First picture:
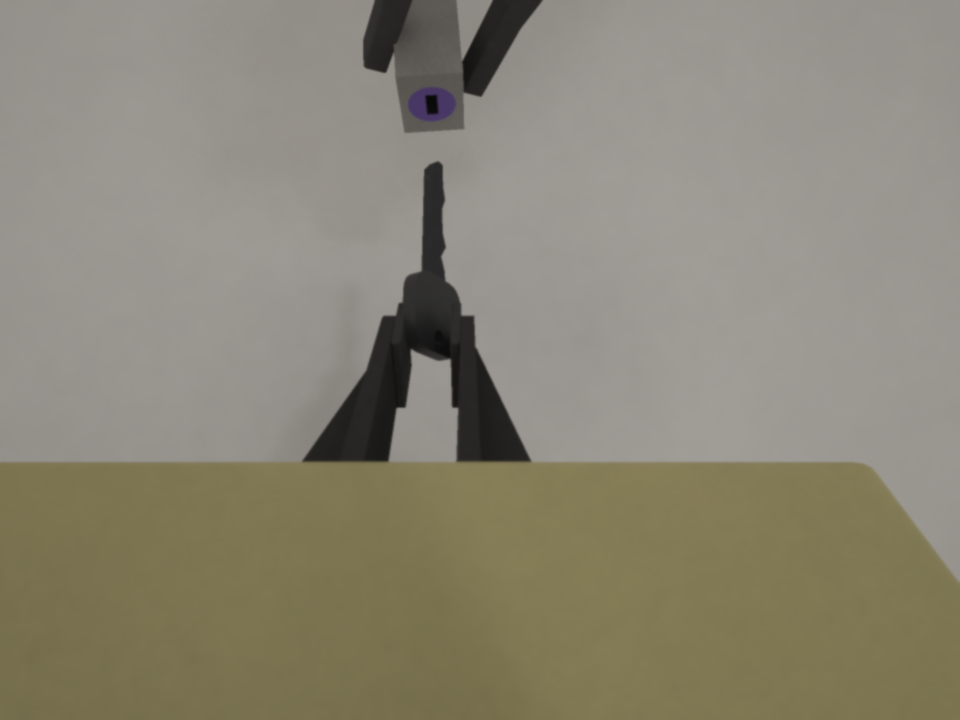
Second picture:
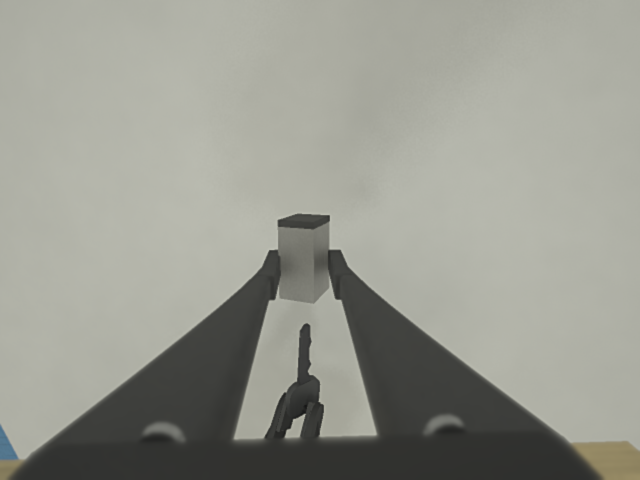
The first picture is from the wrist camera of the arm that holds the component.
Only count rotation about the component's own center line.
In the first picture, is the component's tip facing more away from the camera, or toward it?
away

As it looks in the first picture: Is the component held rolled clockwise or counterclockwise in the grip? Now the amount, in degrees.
31 degrees counterclockwise

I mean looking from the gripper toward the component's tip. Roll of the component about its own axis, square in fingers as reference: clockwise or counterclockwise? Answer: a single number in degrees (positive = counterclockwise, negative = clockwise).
31
